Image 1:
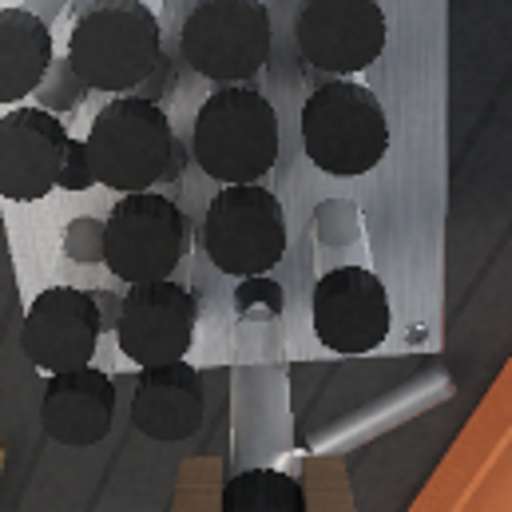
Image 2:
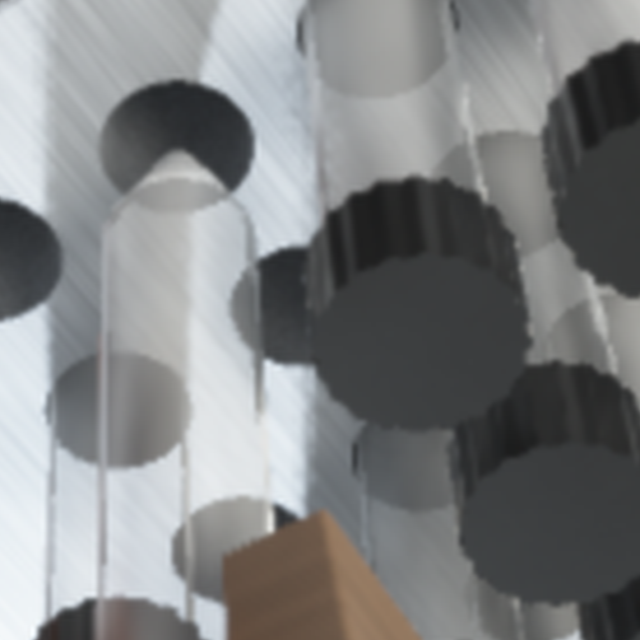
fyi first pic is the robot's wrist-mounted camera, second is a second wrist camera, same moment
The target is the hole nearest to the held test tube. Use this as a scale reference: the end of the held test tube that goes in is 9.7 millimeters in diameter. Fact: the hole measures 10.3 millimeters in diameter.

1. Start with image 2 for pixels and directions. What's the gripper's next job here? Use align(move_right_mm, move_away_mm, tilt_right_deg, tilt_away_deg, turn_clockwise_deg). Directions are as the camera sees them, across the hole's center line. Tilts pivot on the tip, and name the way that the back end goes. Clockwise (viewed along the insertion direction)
align(0.0, 0.0, 0, 0, 0)
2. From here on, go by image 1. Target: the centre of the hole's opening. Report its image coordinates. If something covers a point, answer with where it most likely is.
[259, 299]
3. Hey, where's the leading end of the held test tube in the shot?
[259, 306]
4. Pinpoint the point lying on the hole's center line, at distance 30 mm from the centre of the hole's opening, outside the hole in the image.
[260, 394]
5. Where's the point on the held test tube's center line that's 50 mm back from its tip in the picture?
[262, 485]
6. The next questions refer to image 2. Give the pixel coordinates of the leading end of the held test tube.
[177, 167]
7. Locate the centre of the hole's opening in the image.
[177, 147]
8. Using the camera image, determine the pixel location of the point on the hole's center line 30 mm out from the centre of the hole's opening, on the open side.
[185, 431]
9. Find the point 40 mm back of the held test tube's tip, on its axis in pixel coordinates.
[186, 572]
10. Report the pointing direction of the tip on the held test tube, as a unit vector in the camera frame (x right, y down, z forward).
[0.00, -0.57, 0.82]
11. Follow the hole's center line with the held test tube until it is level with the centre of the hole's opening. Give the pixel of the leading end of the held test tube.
[177, 148]
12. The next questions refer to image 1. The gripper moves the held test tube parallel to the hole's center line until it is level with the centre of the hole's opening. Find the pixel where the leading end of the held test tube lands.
[259, 299]
